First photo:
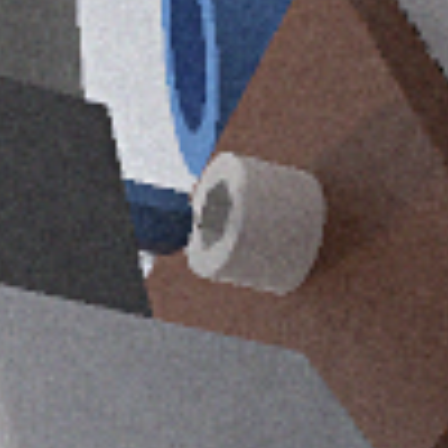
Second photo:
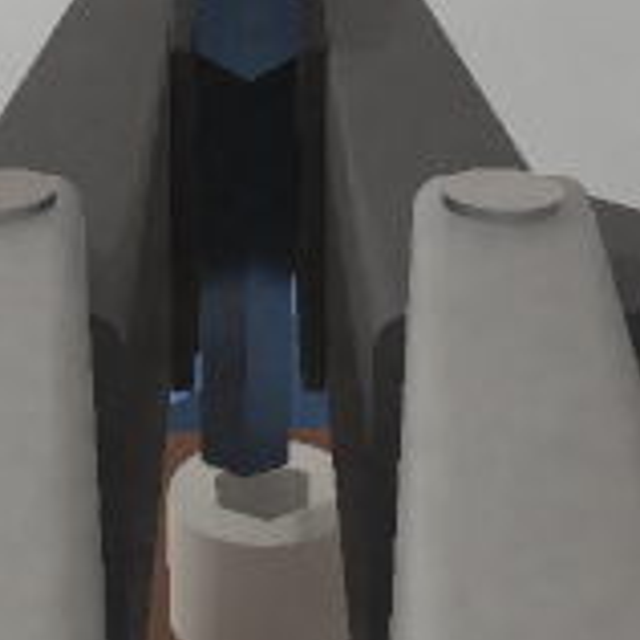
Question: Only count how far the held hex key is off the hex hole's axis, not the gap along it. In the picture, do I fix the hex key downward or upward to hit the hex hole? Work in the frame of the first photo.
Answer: Fix it upward in the picture.
